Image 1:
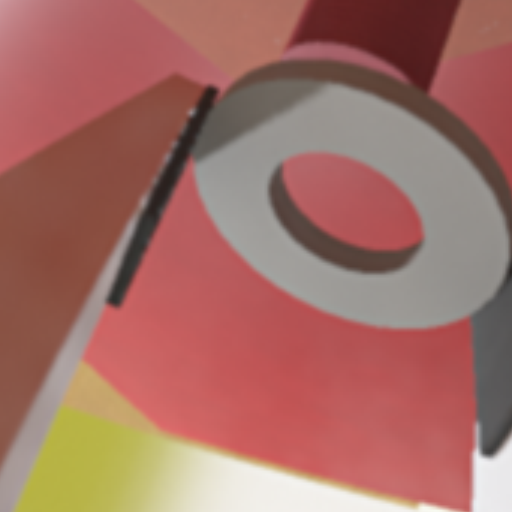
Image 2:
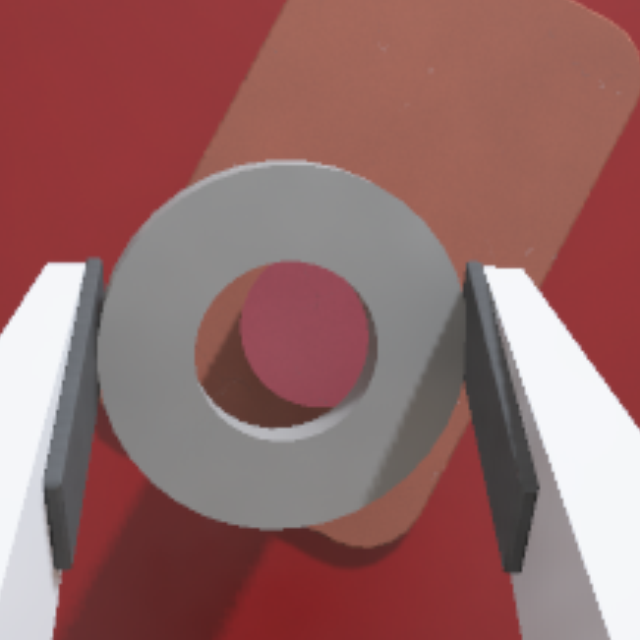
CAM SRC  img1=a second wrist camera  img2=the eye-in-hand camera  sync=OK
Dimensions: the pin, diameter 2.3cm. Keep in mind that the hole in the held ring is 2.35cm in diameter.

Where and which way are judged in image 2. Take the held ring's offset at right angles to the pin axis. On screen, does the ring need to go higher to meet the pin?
Yes
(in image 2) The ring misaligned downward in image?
Yes
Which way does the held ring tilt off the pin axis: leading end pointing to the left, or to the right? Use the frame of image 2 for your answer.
left
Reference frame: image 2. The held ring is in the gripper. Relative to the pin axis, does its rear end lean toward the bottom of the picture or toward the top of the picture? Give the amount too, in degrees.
down, 14°
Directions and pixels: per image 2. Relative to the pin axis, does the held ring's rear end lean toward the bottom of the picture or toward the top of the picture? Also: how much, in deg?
down, 14°
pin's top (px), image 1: (349, 91)
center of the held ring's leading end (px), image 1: (357, 192)
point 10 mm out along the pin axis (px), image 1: (327, 145)
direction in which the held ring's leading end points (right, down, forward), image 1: [0.32, -0.64, 0.70]
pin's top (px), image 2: (320, 327)
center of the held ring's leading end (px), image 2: (280, 342)
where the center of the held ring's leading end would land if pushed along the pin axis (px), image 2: (277, 340)
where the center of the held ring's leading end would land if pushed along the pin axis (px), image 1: (390, 102)
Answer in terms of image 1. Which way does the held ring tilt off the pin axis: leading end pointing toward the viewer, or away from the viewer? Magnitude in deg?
away, 15°
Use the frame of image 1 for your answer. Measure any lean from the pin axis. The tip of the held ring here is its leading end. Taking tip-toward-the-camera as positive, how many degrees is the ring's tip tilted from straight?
-15 degrees
